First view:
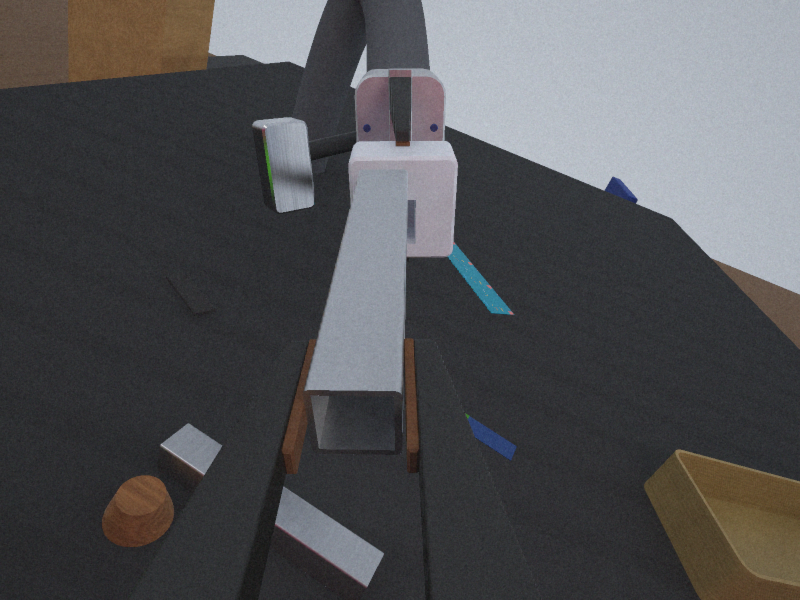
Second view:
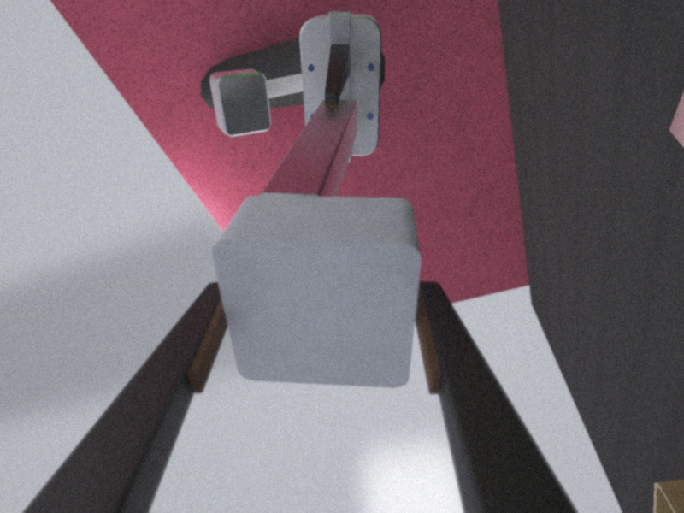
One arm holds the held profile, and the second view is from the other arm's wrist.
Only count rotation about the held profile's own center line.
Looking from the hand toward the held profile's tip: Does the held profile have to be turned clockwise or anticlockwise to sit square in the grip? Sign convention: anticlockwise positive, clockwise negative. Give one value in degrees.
0
